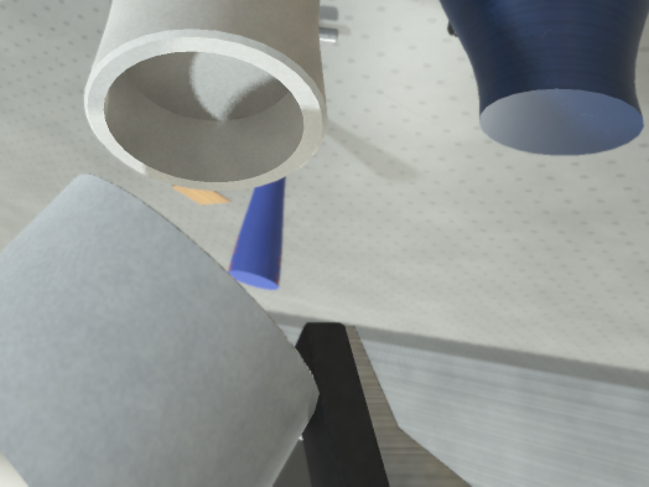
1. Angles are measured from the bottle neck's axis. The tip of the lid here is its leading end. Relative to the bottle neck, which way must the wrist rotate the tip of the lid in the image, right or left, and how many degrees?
Left, 32 degrees

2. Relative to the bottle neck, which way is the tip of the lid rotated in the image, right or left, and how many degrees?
Right, 32 degrees

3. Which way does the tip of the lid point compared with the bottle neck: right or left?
Right

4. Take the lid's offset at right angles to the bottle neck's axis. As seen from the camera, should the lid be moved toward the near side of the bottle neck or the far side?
near

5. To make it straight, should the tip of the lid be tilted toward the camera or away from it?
The tip should be tilted 10° away from the camera.

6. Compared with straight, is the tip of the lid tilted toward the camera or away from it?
The tip is tilted 10° toward the camera.
